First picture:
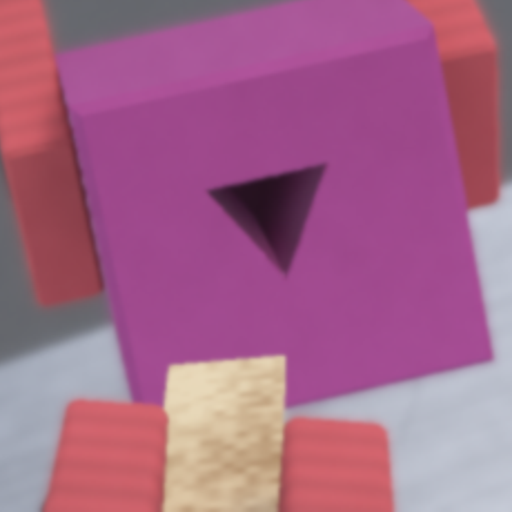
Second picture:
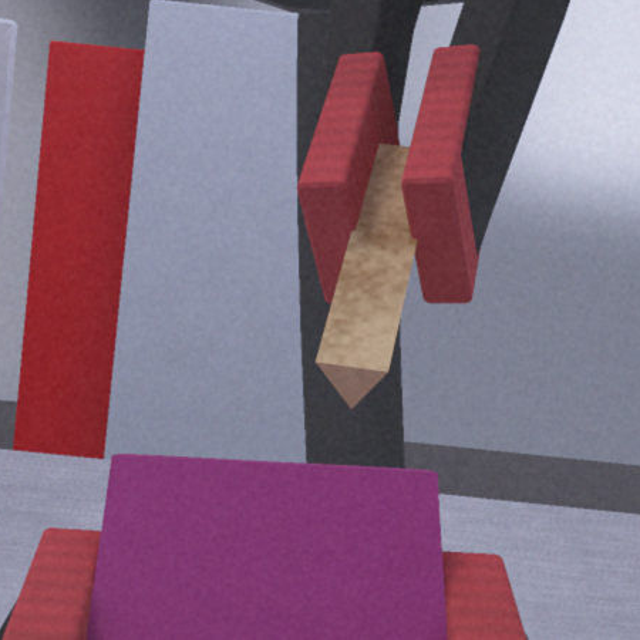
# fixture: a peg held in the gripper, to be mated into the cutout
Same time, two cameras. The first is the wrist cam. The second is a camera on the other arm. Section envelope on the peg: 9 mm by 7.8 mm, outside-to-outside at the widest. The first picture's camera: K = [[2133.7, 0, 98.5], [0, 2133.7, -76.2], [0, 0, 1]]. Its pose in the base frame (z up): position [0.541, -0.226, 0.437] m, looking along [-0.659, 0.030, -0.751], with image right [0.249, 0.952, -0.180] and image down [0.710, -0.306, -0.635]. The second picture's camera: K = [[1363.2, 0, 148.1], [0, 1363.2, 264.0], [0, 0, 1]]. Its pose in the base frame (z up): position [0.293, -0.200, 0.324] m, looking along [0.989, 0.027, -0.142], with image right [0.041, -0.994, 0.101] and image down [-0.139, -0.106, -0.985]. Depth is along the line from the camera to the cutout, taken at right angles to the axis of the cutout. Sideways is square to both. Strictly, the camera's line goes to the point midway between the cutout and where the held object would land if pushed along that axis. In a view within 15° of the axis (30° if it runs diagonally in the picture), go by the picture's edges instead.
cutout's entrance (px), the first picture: (273, 211)
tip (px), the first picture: (231, 391)
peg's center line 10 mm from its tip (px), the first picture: (227, 454)
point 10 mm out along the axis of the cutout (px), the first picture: (292, 245)
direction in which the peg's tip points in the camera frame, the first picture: [0.09, -0.25, 0.96]
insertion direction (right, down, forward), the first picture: [-0.08, -0.16, 0.98]
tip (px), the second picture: (351, 381)
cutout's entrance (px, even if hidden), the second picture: (277, 527)
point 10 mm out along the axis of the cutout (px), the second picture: (280, 452)
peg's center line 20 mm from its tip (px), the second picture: (377, 274)
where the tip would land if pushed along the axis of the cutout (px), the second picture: (352, 557)
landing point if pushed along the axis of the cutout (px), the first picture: (190, 286)
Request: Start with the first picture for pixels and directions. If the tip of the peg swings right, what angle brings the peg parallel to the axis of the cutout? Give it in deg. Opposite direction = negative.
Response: -11
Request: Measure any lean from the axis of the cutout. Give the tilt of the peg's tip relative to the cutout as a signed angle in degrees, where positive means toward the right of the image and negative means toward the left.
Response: +11°
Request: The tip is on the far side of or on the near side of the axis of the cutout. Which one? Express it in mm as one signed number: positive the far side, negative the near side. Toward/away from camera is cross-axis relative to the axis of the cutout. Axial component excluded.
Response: +3.1
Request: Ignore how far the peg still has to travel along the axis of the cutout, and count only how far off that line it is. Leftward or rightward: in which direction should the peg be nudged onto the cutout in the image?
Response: Rightward
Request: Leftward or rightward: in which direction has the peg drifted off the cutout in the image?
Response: Leftward
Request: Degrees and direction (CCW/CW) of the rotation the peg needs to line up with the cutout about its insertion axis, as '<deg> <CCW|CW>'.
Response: 4 CCW
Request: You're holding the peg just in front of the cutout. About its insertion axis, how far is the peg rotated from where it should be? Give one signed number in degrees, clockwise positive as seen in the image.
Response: +4°
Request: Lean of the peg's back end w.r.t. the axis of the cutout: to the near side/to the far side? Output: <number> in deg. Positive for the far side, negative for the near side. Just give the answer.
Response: +1
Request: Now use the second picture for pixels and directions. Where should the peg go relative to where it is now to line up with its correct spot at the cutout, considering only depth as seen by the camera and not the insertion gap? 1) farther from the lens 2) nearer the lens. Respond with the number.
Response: 2
